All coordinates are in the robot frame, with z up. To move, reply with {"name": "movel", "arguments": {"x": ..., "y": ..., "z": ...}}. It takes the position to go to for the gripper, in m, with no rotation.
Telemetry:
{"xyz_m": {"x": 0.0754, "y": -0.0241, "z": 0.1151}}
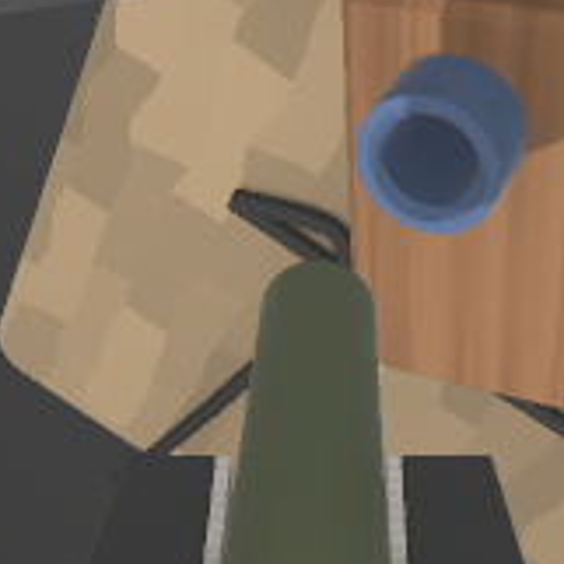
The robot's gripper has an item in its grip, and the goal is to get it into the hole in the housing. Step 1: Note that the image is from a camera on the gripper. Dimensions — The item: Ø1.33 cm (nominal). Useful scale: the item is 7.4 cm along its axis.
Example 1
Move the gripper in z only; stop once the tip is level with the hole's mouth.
{"name": "movel", "arguments": {"x": 0.0754, "y": -0.0241, "z": 0.0859}}
